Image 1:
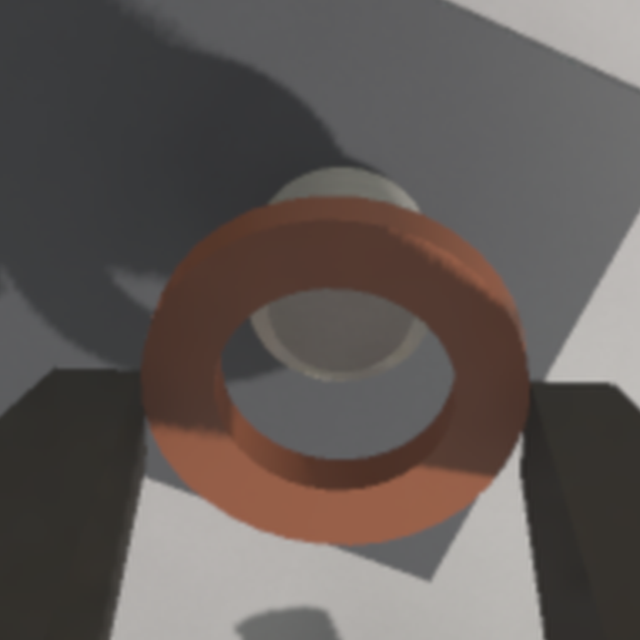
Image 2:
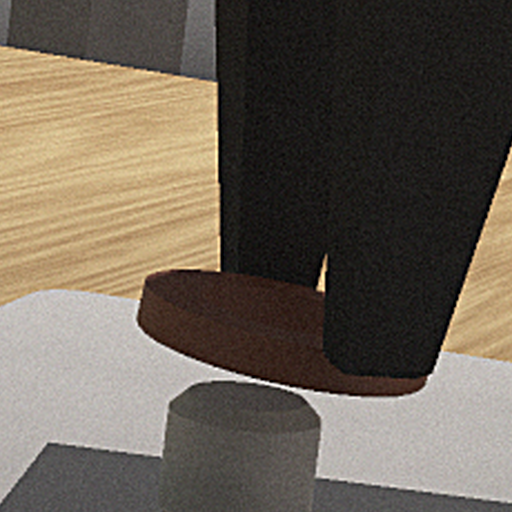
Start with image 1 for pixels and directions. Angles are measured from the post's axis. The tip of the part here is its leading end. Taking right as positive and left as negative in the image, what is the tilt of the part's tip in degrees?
2°
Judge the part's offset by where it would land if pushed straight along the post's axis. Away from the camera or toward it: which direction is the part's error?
Away from the camera.
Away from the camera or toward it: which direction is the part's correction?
Toward the camera.
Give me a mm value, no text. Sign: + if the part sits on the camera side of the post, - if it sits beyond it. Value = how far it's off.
-3.3
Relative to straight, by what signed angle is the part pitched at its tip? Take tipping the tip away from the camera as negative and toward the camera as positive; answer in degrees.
+6°
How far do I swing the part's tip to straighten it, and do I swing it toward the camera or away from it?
6°, away from the camera
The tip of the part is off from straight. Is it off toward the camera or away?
toward
